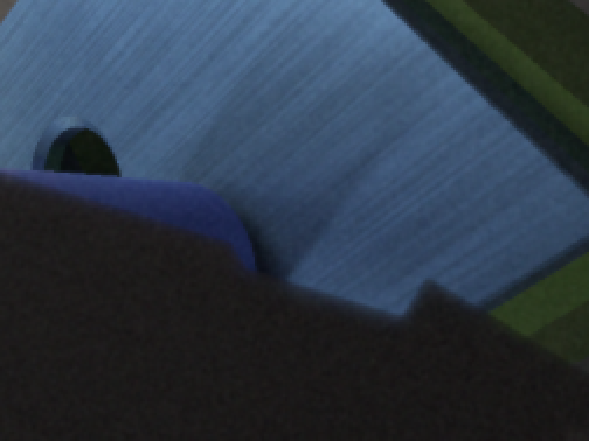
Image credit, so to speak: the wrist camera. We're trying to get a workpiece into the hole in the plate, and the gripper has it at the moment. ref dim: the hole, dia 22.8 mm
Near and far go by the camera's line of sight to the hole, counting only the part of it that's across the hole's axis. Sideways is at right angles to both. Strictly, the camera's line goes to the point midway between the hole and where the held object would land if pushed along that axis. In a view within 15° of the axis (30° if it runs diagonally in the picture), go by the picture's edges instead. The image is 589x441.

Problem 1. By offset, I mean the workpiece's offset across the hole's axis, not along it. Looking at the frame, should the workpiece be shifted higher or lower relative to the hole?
Higher
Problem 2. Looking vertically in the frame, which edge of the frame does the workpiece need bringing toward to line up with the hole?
The top edge
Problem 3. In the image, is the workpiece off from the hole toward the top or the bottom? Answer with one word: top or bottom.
bottom
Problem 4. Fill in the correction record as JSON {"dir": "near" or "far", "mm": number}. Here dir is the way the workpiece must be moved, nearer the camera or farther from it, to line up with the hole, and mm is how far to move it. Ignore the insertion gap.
{"dir": "far", "mm": 30.2}
